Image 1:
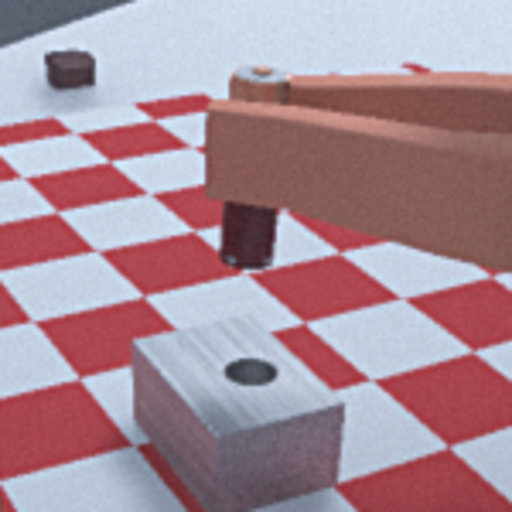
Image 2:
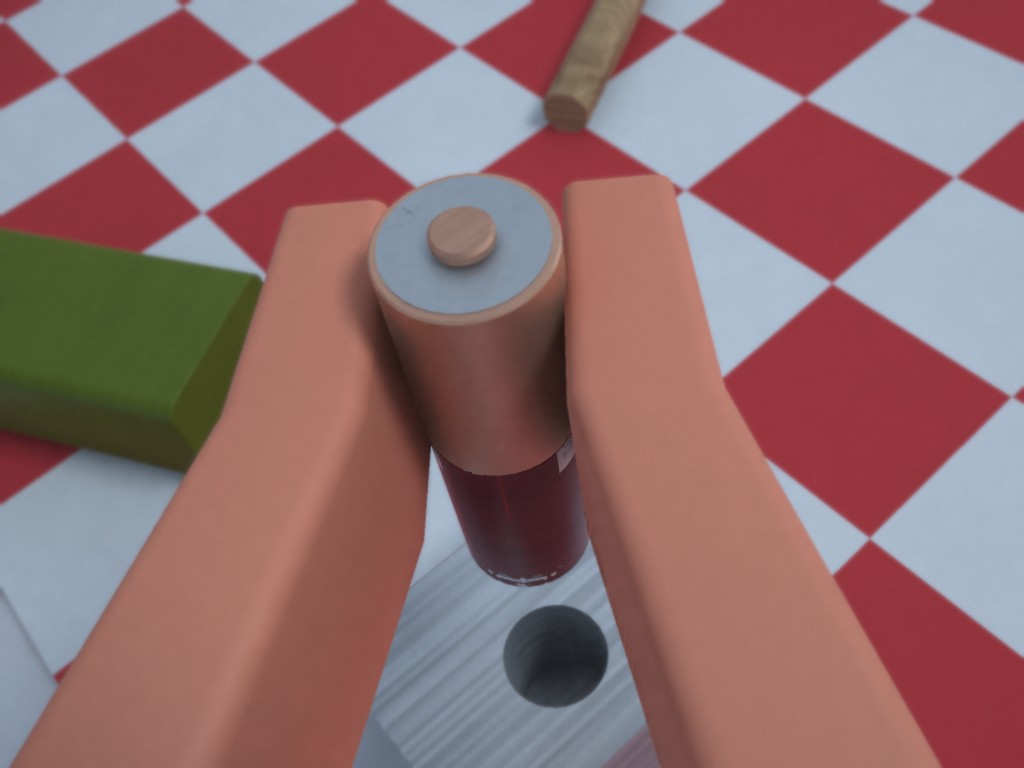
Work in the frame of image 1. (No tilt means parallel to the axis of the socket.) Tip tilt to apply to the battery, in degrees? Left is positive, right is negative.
-3°

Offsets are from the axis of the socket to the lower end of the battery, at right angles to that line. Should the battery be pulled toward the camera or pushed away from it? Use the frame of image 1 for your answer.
pulled

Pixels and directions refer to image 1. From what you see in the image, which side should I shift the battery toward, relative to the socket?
The right

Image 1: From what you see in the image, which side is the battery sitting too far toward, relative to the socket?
The left

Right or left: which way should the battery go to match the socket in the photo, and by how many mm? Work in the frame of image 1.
Right, 2.4 mm
